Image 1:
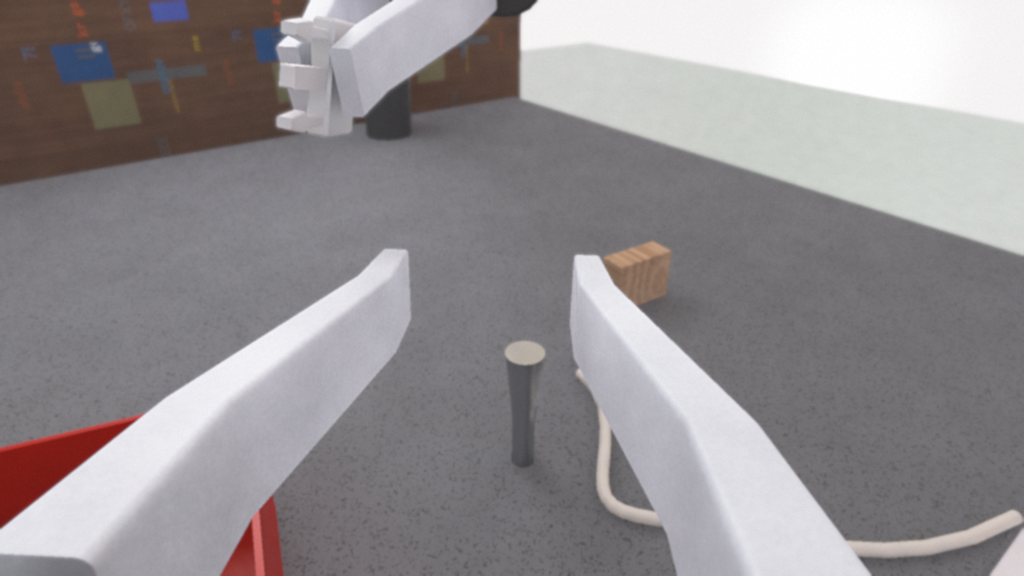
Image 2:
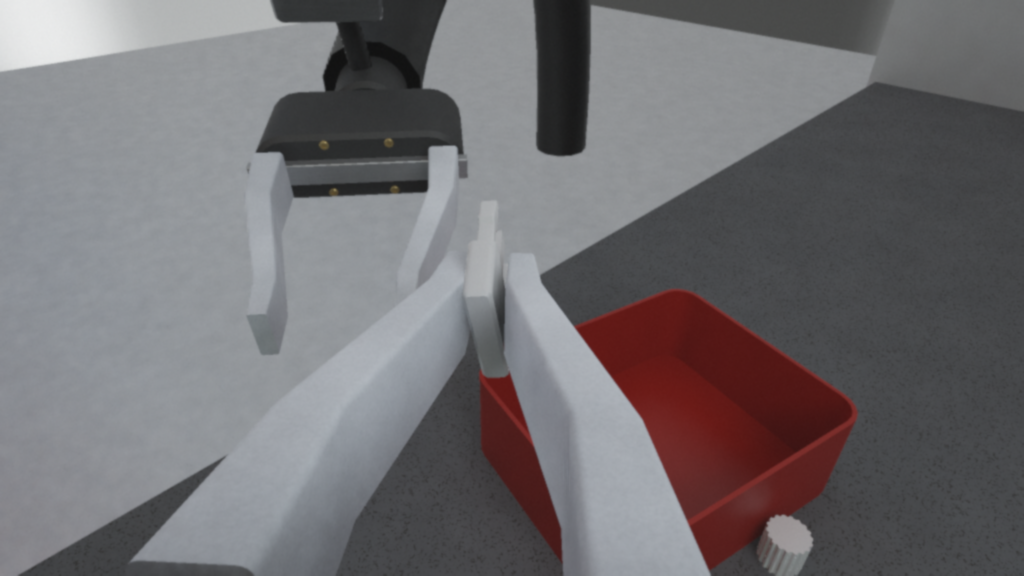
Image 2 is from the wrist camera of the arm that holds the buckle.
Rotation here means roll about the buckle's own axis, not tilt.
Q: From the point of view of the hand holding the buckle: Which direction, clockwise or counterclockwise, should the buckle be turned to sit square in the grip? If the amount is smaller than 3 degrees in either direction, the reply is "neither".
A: Clockwise

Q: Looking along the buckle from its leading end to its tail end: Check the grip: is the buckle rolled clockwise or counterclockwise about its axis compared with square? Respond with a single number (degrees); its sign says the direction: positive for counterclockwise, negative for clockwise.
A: -7
